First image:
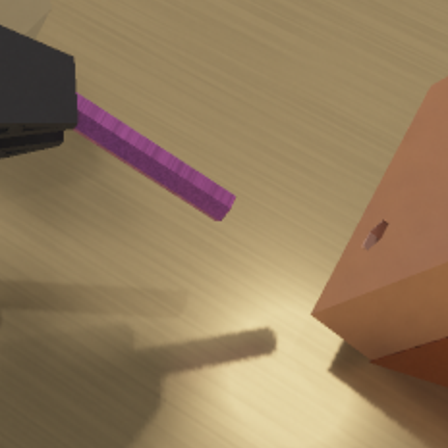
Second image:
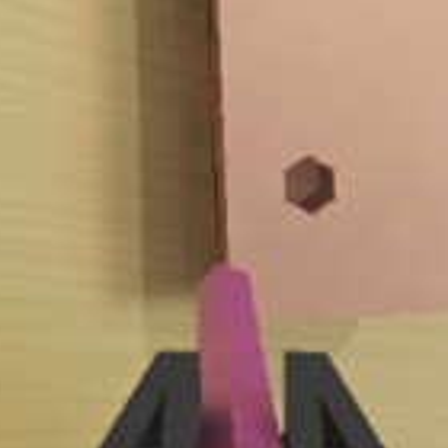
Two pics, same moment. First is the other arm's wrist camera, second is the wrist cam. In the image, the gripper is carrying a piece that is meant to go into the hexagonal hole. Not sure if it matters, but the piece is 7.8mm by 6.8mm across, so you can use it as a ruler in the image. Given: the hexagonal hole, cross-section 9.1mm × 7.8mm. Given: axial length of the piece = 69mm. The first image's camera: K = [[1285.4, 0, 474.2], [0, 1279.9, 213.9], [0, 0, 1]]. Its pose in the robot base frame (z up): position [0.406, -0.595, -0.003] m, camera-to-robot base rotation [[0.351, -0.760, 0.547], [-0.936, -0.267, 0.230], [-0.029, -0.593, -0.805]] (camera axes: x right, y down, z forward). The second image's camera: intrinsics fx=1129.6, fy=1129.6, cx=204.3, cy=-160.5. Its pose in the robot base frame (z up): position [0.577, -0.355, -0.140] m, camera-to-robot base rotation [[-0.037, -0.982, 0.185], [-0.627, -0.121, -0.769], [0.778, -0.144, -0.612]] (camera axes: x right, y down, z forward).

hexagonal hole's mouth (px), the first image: (375, 234)
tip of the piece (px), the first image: (226, 209)
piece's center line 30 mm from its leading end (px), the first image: (112, 135)
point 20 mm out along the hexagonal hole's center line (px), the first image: (309, 182)
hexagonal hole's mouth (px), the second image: (309, 185)
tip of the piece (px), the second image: (226, 294)
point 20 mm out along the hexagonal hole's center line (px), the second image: (332, 201)
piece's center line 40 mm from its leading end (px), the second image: (237, 411)
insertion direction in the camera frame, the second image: [-0.06, 0.19, 0.98]
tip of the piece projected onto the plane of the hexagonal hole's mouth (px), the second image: (210, 254)
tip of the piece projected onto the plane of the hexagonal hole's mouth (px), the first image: (322, 282)
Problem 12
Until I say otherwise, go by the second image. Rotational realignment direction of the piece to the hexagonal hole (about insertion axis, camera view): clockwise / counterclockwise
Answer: clockwise
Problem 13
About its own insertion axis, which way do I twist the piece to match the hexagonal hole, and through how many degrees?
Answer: Clockwise, through 11.4 degrees.
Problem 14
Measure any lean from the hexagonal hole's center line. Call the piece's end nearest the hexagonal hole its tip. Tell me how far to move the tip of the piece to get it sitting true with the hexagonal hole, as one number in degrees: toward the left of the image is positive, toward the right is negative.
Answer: 3.1°
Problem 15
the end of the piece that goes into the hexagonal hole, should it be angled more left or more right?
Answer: left
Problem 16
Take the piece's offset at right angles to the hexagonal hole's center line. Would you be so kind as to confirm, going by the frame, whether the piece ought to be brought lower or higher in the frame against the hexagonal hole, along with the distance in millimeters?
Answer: Higher, 10 mm
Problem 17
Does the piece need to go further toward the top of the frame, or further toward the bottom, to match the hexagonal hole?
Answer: Further toward the top
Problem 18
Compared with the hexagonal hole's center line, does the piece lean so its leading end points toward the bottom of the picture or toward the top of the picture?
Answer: up
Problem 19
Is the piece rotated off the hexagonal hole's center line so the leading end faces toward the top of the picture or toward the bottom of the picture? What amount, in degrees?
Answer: up, 3.4 degrees
